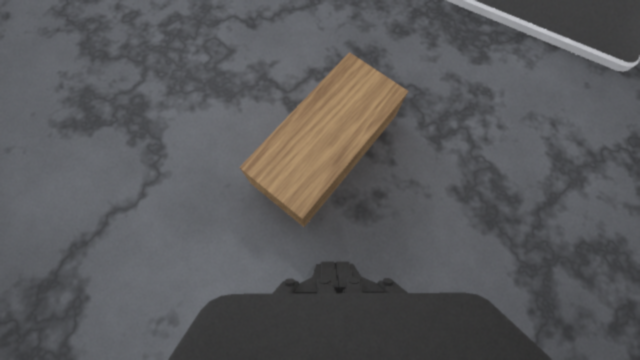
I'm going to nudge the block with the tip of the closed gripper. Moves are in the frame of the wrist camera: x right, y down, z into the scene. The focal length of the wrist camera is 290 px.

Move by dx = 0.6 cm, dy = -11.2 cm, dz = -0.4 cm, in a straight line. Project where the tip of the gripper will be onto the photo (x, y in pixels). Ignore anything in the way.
(346, 67)

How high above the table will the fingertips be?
4.6 cm

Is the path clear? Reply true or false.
false
